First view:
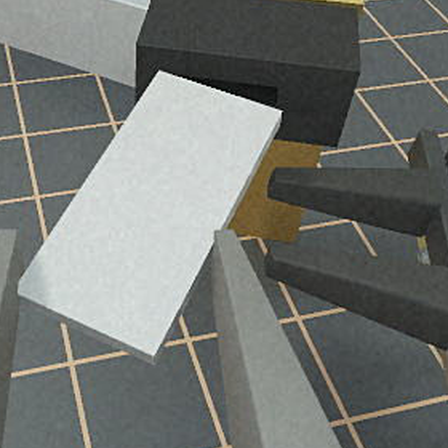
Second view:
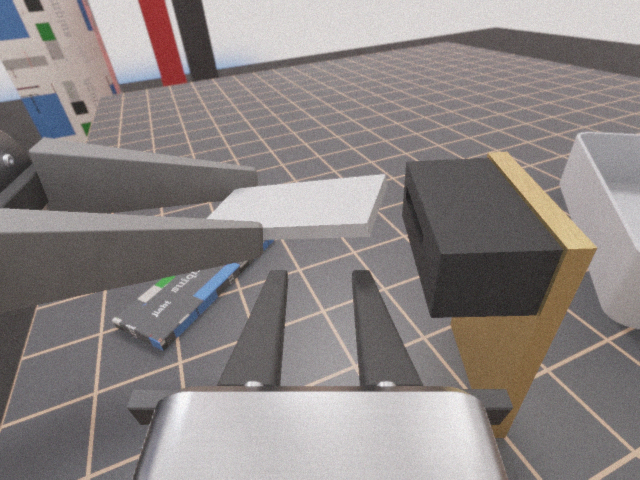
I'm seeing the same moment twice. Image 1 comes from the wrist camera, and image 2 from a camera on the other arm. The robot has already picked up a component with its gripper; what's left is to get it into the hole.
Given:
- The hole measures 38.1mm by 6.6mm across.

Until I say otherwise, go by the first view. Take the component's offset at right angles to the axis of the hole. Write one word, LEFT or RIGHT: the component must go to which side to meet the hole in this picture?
LEFT
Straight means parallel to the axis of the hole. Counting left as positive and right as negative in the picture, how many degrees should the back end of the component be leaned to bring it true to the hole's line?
-16°
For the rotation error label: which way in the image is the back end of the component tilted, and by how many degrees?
Left, 16°
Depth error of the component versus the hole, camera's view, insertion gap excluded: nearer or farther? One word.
nearer
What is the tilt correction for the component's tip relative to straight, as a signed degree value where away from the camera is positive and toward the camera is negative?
+13°
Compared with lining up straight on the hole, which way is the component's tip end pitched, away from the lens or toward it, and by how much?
Toward the lens, 13°
